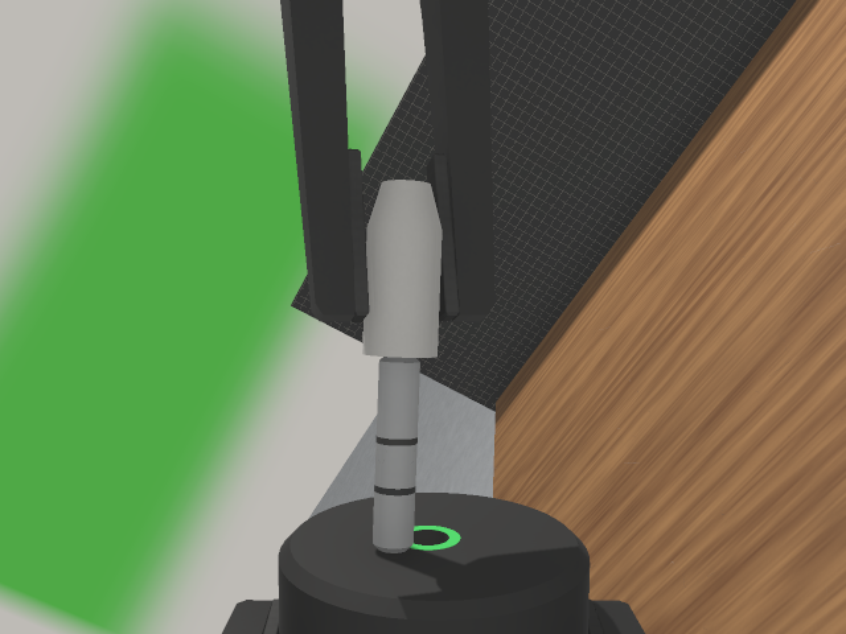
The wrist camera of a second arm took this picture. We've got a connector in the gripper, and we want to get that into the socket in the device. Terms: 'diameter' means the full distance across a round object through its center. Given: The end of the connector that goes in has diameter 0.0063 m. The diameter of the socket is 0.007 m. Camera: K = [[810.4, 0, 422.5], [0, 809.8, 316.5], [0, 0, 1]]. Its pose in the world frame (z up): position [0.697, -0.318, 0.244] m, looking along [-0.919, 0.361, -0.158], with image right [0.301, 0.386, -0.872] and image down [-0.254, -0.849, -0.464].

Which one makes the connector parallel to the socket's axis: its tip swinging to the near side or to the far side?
Far side
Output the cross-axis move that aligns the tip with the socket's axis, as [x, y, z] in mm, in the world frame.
[-3.4, 4.6, -5.4]
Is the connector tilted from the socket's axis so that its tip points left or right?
Left
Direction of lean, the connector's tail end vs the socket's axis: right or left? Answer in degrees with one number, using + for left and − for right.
-2
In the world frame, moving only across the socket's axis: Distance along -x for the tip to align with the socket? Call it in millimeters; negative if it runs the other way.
3
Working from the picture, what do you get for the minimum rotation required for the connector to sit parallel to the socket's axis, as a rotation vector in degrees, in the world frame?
[3, 1, -4]
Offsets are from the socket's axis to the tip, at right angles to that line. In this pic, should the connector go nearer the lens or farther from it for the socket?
Farther
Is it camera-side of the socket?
Yes.
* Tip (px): x=392, y=548
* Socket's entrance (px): x=427, y=537
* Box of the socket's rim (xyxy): [405, 529, 449, 545]
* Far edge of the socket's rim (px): x=427, y=529
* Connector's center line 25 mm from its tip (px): x=398, y=387
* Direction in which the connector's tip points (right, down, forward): [-0.04, 1.00, 0.01]
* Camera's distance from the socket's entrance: 13.6 cm
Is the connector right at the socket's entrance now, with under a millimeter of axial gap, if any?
Yes
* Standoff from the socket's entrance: 0 mm
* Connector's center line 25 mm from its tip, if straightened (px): x=392, y=389
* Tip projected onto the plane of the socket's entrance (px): x=392, y=550
